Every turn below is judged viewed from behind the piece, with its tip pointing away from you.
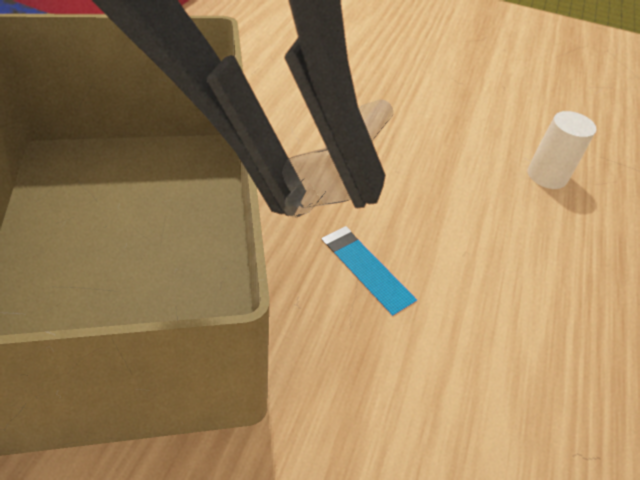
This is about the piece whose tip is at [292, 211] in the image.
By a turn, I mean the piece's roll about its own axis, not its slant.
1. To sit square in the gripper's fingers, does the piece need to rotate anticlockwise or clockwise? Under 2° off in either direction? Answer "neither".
anticlockwise
